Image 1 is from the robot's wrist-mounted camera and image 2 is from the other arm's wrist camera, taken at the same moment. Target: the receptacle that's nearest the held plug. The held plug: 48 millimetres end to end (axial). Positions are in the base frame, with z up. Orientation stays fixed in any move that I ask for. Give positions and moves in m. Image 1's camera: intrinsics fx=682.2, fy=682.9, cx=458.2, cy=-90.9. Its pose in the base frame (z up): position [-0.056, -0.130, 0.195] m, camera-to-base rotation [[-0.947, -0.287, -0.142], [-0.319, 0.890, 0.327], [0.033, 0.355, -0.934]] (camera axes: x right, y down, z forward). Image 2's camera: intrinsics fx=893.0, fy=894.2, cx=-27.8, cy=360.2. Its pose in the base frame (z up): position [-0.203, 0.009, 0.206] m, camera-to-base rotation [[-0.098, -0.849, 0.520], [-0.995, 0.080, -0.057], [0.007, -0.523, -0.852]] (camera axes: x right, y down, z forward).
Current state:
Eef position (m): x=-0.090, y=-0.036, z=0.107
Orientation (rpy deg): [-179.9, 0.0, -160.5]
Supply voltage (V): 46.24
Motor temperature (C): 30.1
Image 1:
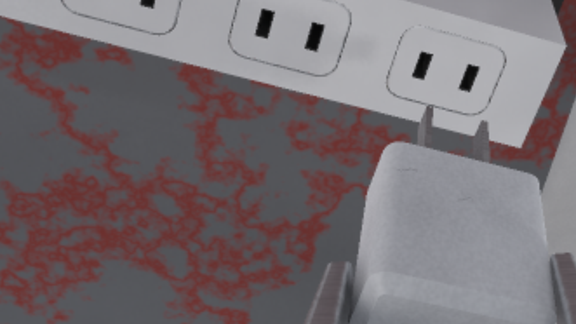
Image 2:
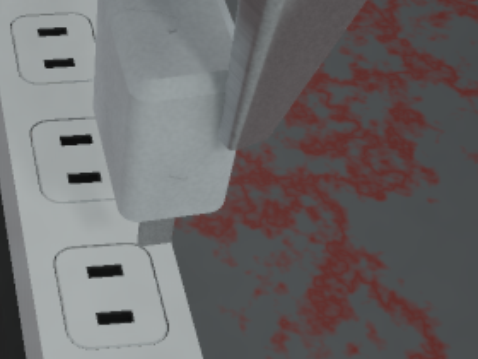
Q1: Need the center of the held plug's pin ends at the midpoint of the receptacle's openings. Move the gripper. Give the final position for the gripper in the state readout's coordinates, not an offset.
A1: x=-0.090, y=-0.032, z=0.082
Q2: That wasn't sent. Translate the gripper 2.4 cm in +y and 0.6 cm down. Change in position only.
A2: x=0.000, y=0.024, z=-0.006
